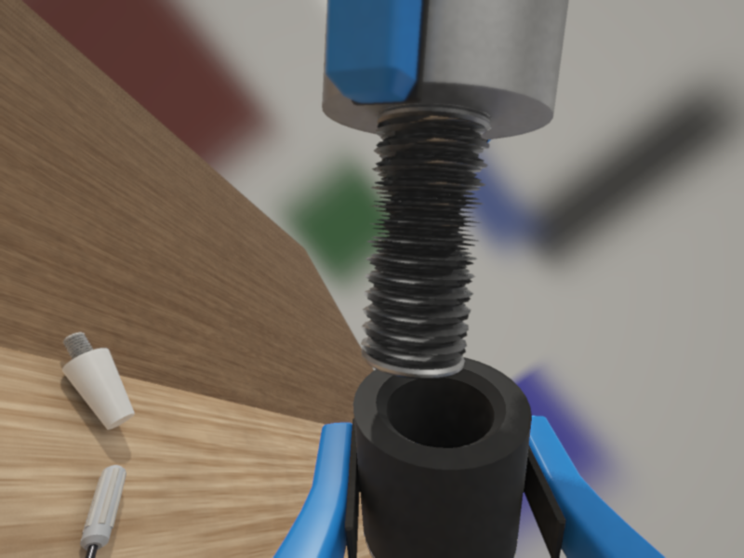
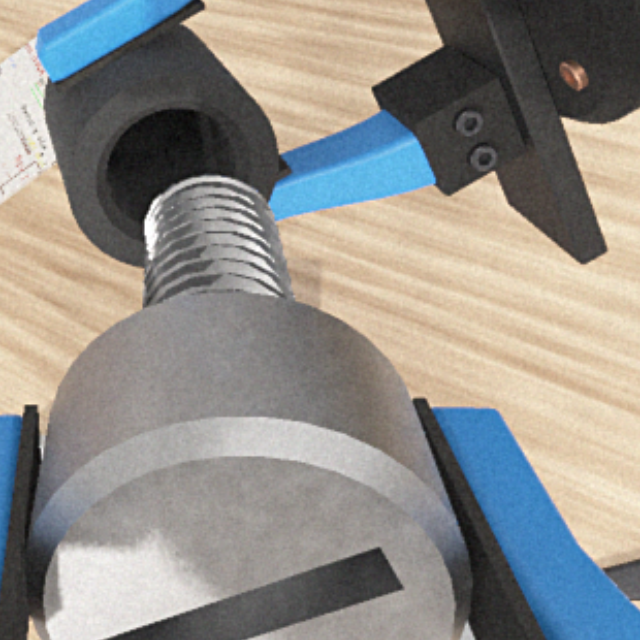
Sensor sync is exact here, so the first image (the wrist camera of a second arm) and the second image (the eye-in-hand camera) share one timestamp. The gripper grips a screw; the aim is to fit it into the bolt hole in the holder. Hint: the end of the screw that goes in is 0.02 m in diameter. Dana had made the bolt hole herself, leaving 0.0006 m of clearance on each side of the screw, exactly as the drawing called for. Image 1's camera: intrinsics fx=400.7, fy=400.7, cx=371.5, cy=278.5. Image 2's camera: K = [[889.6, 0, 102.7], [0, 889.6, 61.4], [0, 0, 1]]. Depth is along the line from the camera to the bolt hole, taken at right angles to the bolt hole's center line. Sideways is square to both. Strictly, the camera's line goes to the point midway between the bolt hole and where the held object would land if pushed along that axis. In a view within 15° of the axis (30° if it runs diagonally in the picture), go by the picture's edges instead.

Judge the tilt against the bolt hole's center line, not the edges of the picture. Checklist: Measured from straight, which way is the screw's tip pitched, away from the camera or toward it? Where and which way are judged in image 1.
The tip is pitched 13° toward the camera.
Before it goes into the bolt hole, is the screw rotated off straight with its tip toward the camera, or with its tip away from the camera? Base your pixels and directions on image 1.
It's rotated with its tip toward the camera.
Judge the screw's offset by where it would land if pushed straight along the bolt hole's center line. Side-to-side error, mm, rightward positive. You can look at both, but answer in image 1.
-5 mm
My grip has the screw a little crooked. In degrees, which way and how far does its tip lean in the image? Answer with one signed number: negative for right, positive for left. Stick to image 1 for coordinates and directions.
5°
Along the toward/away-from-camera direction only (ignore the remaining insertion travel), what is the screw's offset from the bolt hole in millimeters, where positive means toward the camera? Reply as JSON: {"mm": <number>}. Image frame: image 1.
{"mm": 1}
